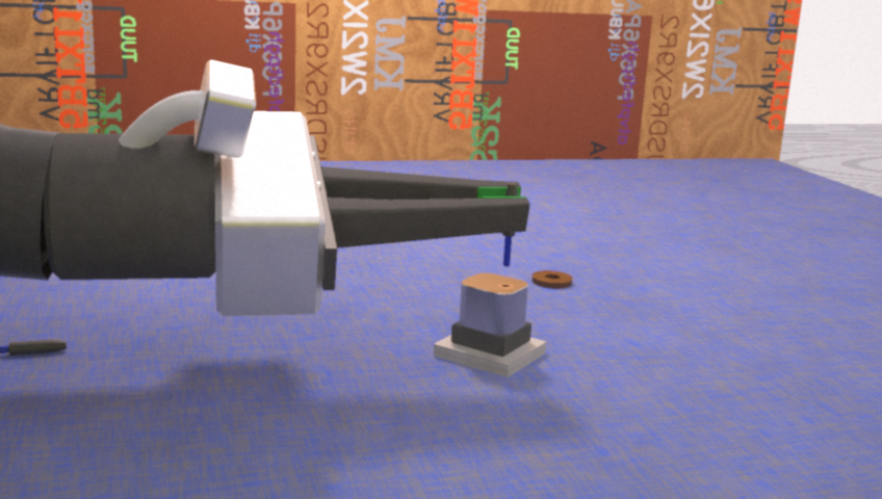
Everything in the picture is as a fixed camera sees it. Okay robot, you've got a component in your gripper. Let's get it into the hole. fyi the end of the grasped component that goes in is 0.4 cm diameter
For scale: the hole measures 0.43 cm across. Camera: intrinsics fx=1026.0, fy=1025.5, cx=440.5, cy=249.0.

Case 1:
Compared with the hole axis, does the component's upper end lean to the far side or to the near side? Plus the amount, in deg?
0°
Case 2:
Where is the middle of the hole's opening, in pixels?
(505, 285)
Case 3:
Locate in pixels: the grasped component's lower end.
(506, 266)
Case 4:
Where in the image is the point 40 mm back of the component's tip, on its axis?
(511, 195)
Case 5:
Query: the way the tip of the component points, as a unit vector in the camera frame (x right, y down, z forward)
[-0.05, 0.96, 0.28]
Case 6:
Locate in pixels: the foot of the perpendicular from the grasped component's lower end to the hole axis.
(507, 266)
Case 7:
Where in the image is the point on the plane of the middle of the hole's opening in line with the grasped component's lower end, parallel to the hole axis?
(504, 286)
